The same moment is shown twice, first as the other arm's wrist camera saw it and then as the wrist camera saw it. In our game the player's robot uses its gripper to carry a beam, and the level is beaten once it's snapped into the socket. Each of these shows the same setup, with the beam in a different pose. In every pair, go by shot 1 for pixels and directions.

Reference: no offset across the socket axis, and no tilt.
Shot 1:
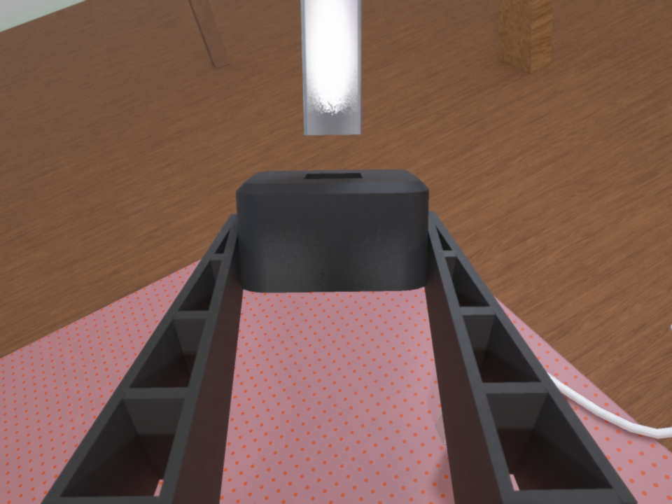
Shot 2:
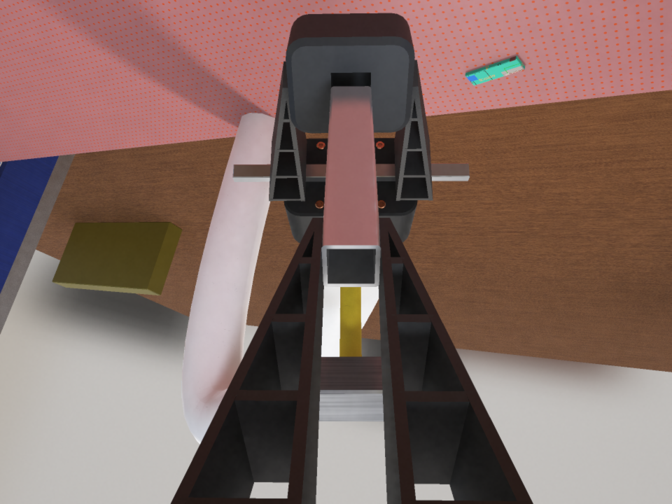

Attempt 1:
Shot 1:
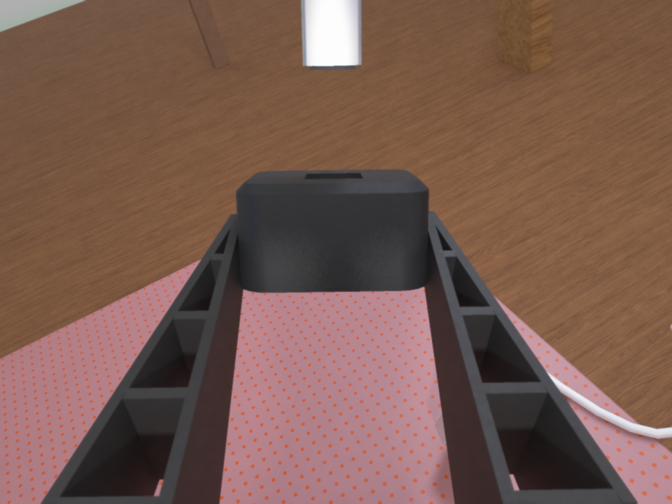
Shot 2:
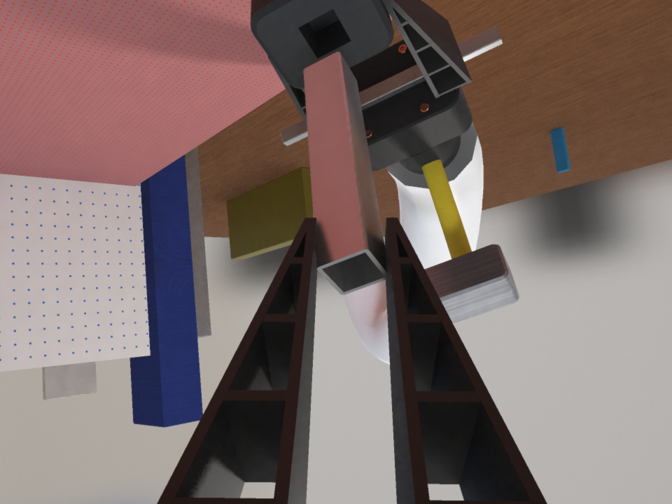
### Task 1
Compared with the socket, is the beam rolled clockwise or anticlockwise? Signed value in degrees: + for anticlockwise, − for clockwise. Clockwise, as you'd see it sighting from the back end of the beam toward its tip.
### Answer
0
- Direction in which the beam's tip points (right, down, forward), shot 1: [0.02, 0.97, 0.23]

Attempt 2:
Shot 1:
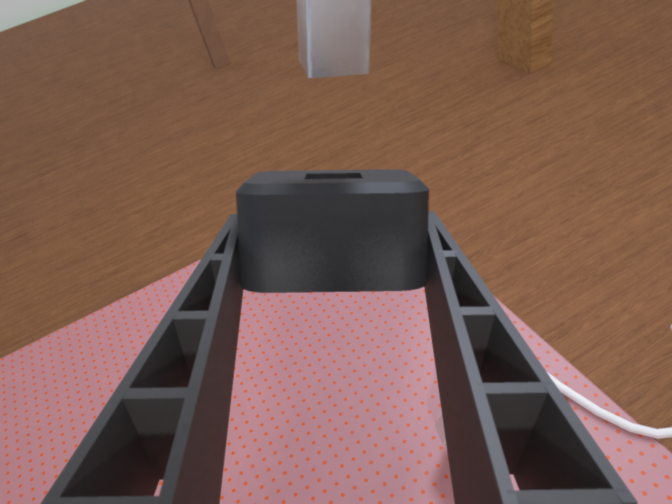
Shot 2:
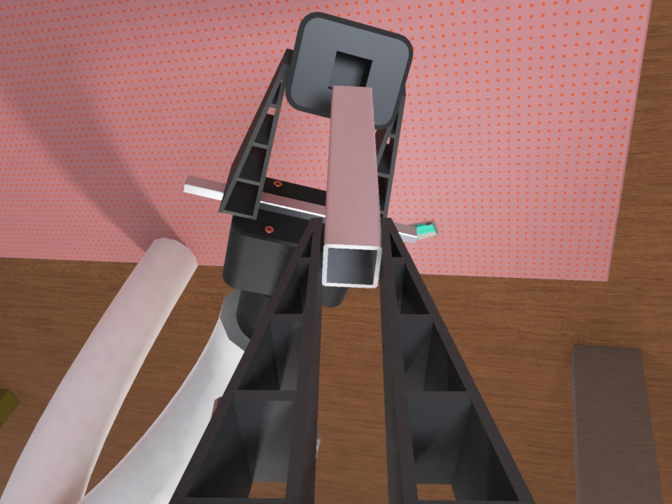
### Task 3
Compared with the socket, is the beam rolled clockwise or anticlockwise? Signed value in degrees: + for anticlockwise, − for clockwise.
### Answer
12
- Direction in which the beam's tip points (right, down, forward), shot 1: [0.00, 0.81, 0.58]

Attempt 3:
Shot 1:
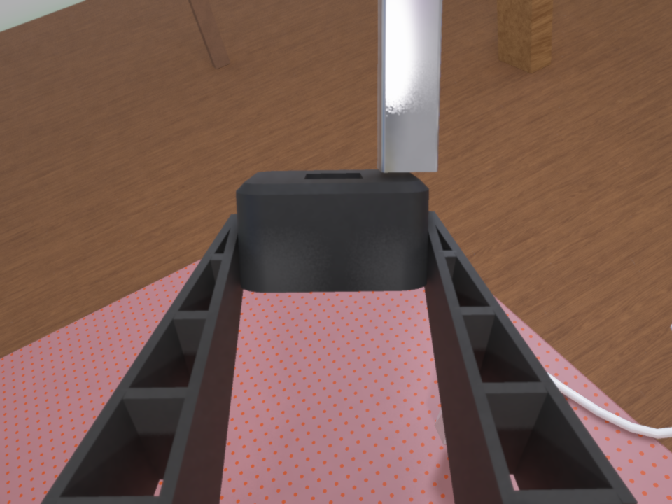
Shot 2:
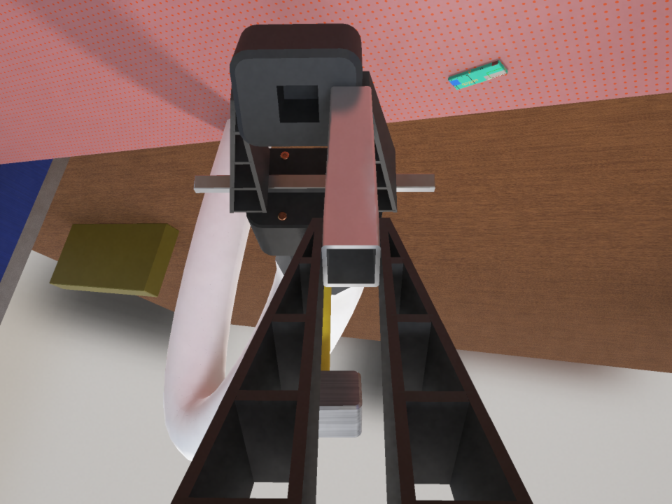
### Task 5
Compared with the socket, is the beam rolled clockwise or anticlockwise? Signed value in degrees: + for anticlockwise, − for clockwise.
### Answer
0
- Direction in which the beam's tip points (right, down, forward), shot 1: [0.01, 0.97, 0.23]

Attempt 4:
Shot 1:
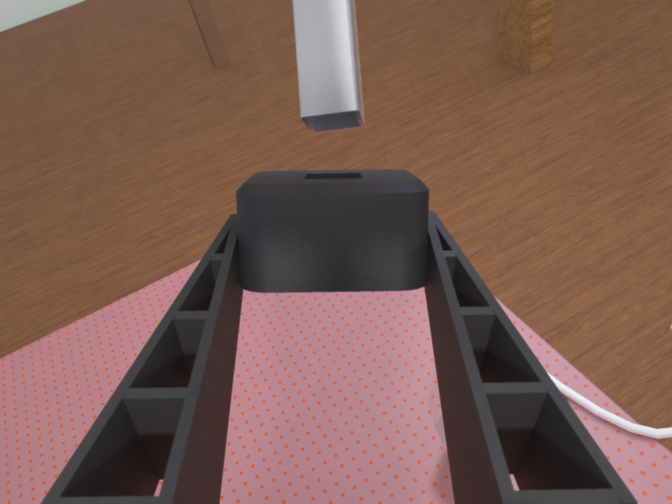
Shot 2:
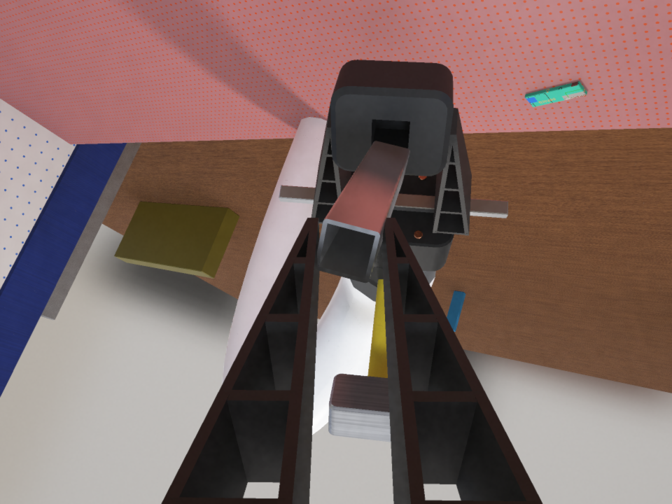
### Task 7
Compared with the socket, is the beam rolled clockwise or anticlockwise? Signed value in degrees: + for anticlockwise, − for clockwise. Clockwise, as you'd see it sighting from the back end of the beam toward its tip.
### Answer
-9
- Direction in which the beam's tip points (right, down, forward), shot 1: [0.07, 0.99, -0.09]

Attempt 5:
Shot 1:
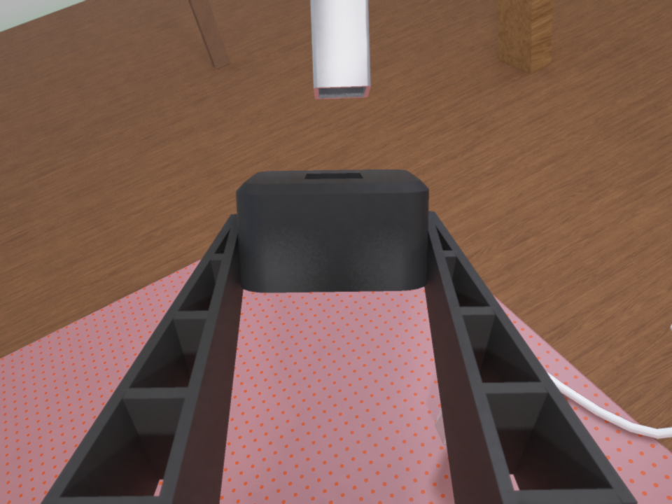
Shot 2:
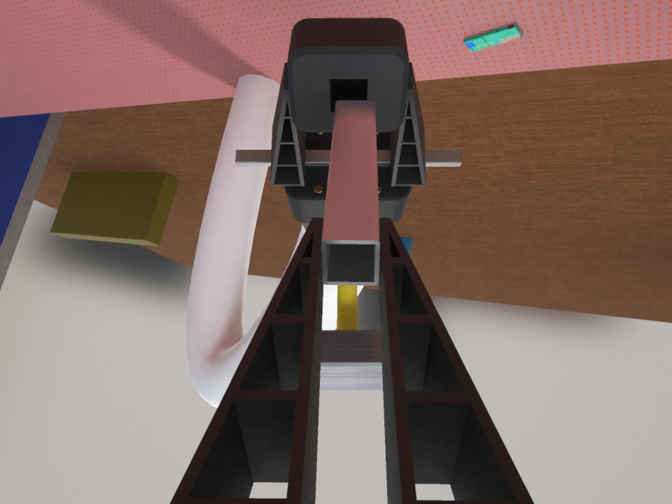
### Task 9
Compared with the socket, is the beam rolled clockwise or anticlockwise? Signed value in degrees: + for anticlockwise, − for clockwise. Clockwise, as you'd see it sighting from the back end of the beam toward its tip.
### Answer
0
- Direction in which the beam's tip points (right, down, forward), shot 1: [0.03, 1.00, 0.06]
